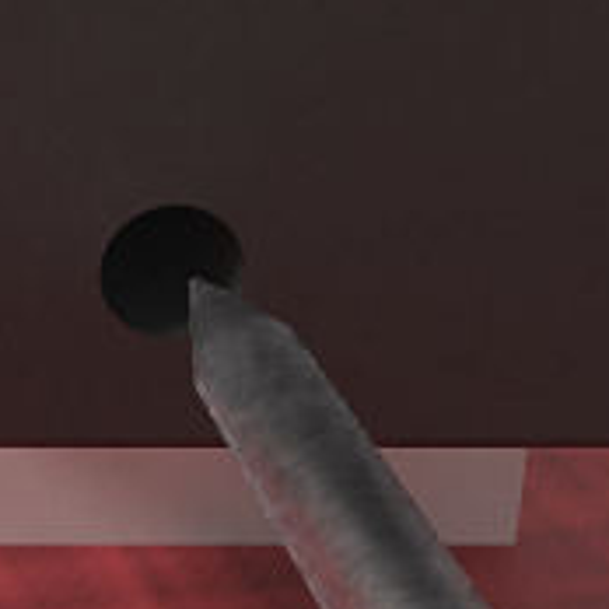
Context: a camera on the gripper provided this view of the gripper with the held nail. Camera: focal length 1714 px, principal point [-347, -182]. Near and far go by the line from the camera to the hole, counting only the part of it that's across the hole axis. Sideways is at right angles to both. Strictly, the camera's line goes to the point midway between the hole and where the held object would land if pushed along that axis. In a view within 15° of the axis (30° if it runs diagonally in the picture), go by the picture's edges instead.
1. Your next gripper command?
It's lined up and straight, so push it straight in.
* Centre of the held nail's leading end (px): [197, 284]
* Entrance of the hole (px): [172, 272]
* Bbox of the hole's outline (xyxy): [99, 205, 244, 337]
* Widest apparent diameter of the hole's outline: 147 px
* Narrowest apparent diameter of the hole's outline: 131 px
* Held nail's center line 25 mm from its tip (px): [388, 584]
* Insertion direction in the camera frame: [0.00, -0.22, 0.97]
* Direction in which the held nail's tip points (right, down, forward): [0.00, -0.22, 0.97]
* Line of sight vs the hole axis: 32°
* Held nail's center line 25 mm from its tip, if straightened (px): [386, 583]
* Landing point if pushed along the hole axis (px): [190, 273]
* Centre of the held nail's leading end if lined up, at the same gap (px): [179, 283]
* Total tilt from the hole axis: 0°
